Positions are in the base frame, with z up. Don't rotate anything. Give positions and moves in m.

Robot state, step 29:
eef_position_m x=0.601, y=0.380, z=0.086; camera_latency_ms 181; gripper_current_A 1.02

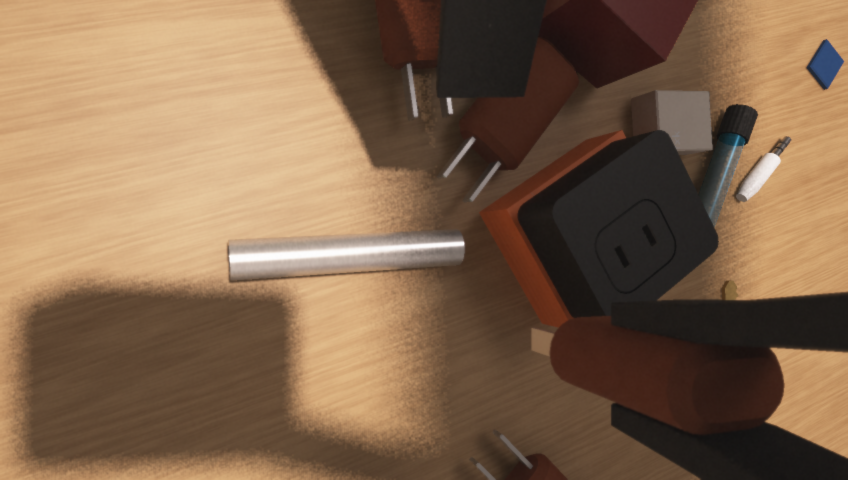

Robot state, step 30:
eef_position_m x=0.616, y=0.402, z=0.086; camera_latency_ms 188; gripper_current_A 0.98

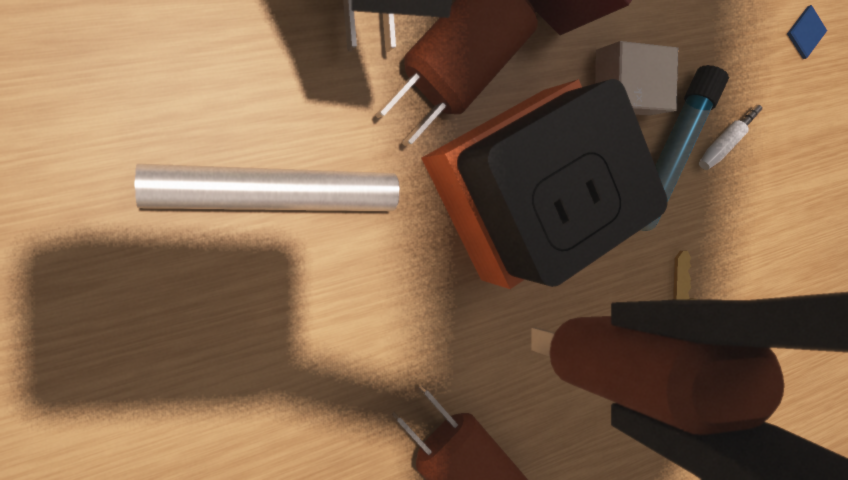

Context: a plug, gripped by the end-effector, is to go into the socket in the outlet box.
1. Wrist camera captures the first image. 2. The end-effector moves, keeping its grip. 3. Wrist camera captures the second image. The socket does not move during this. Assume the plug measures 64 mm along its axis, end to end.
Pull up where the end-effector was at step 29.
x=0.601, y=0.380, z=0.086
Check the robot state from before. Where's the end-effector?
x=0.616, y=0.402, z=0.086
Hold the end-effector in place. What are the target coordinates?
x=0.616, y=0.402, z=0.086
